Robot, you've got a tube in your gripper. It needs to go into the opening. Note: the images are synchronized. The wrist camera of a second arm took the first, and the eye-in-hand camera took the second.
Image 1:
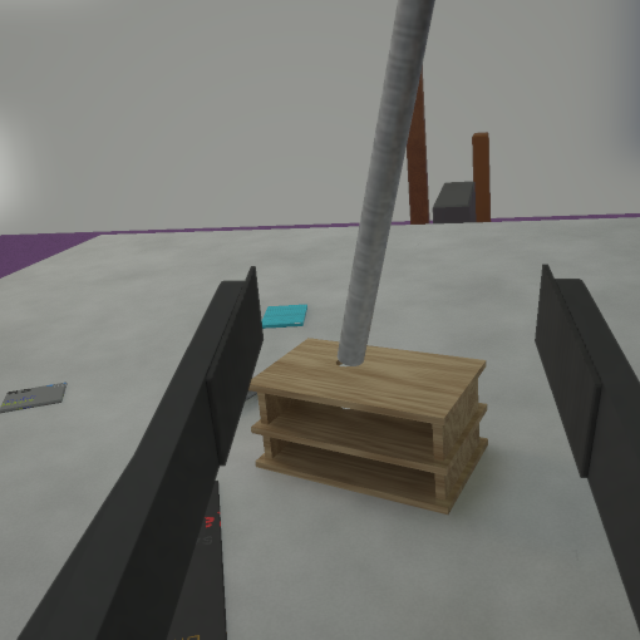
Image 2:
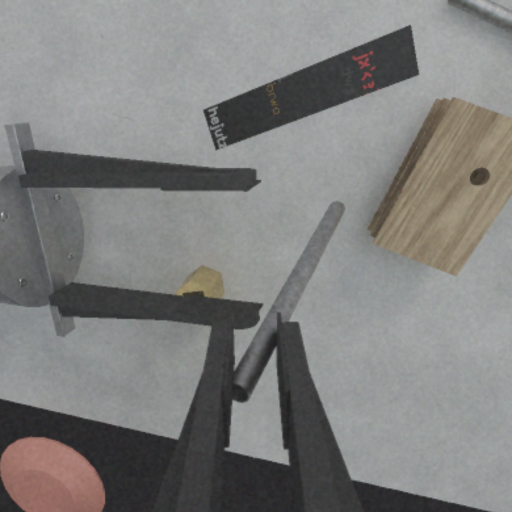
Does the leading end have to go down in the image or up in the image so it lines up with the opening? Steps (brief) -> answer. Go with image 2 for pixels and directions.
Leading end at (336, 208), opening at (479, 176)
Gap along the axis ≈ 28.6 mm
Pushed straight in, it lands at (334, 197)
Its miss has a component of 25.8 px down in the image
Scale that way ≈ 2.2 px/mm
Offset = 25.8 / 2.2 = 11.7 mm
So: up
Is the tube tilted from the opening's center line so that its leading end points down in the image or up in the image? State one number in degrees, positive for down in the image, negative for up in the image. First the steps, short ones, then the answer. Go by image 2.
Leading end at (336, 208)
50 mm back along its center line: (305, 266)
If it were straight, that would be at (343, 237)
The difference has a component of 34.2 px down in the image
At about 2.77 px/mm, that's 34.2 / 2.77 = 12.3 mm
Its back end leans asin(12.3 / 50) = 14° that way, so its leading end points up in the image
So: -14
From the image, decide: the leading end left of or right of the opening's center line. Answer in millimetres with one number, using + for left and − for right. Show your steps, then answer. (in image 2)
Leading end at (336, 208), opening at (479, 176)
Gap along the axis ≈ 28.6 mm
Pushed straight in, it lands at (334, 197)
Its miss has a component of 140.5 px left
Scale that way ≈ 2.26 px/mm
Offset = 140.5 / 2.26 = 62.2 mm
So: 62.2
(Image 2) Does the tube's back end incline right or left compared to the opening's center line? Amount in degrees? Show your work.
Leading end at (336, 208)
50 mm back along its center line: (305, 266)
If it were straight, that would be at (343, 237)
The difference has a component of 33.5 px left
At about 2.95 px/mm, that's 33.5 / 2.95 = 11.4 mm
Its back end leans asin(11.4 / 50) = 13° that way, so its leading end points right
So: 13 deg left
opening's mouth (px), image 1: (347, 362)
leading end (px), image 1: (350, 357)
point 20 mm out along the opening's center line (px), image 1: (342, 309)
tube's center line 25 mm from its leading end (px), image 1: (365, 275)
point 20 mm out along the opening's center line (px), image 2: (495, 183)
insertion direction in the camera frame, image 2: [0.24, -0.40, 0.88]
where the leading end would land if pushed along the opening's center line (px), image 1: (358, 456)
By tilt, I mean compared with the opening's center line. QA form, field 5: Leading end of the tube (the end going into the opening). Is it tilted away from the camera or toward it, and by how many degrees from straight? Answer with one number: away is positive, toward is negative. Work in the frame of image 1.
16°
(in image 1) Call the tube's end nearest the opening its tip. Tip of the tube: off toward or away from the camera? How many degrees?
Away, 16°
